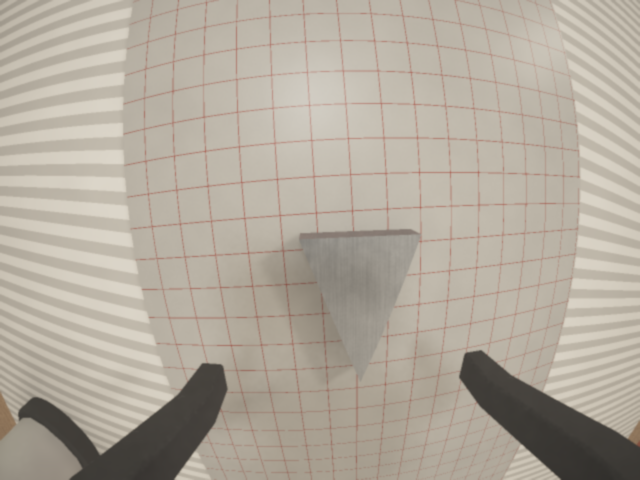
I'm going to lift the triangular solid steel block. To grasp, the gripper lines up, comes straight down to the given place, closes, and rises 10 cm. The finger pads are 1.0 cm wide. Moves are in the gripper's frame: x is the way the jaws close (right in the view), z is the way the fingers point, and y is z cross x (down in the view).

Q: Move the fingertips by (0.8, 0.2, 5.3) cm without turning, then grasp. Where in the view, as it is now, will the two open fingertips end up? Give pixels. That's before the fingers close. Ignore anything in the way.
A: (273, 312) and (428, 306)

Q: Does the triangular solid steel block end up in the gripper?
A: Yes.

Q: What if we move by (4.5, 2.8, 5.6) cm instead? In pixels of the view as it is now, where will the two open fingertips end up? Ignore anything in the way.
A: (351, 354) and (479, 340)

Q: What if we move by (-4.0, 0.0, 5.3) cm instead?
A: (175, 305) and (327, 307)

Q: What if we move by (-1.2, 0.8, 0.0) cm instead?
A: (192, 393) and (422, 390)

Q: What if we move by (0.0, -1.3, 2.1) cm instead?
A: (235, 310) and (442, 304)

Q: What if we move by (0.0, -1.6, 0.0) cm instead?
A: (217, 331) and (470, 321)

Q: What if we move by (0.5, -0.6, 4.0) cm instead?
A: (261, 307) and (433, 301)
